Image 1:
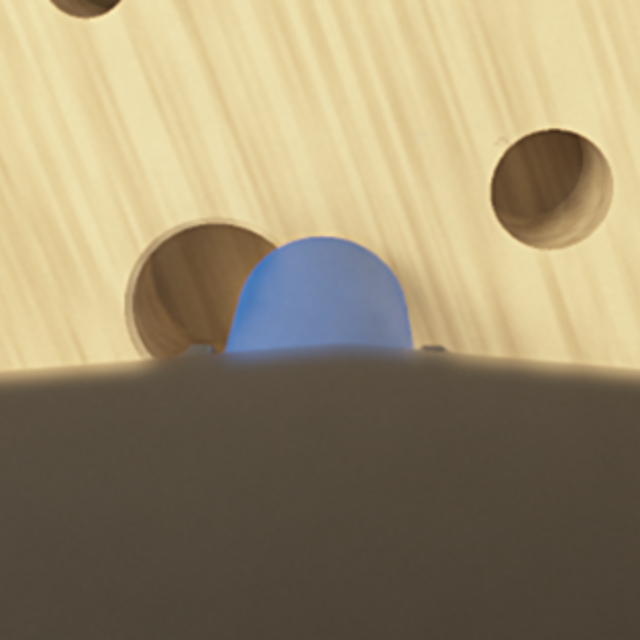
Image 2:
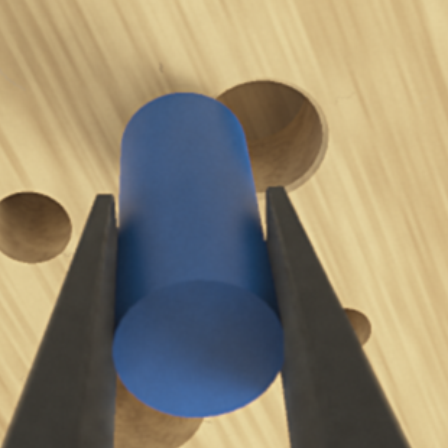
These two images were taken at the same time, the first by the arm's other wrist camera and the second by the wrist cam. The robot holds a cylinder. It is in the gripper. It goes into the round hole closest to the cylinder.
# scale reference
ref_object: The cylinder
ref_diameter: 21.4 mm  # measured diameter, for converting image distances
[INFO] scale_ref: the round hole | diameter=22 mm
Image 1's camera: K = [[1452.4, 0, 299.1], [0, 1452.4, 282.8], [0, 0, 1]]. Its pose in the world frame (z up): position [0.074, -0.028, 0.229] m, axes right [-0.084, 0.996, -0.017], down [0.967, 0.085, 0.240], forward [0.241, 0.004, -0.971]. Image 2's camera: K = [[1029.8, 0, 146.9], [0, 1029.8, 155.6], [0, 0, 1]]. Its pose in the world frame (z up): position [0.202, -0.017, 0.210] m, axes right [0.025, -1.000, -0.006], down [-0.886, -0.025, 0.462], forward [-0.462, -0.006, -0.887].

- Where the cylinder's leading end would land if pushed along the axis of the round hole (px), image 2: (182, 141)
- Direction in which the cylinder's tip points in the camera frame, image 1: [0.03, -0.24, 0.97]
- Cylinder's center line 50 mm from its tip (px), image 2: (197, 328)
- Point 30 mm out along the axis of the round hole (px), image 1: (197, 380)
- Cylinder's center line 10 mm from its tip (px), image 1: (321, 341)
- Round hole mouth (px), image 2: (260, 140)
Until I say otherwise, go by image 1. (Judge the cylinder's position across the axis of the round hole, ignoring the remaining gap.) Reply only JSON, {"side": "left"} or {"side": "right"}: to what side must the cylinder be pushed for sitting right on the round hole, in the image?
{"side": "left"}
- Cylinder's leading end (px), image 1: (322, 319)
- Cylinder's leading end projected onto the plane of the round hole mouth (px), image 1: (322, 313)
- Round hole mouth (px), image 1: (217, 308)
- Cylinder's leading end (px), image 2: (183, 149)
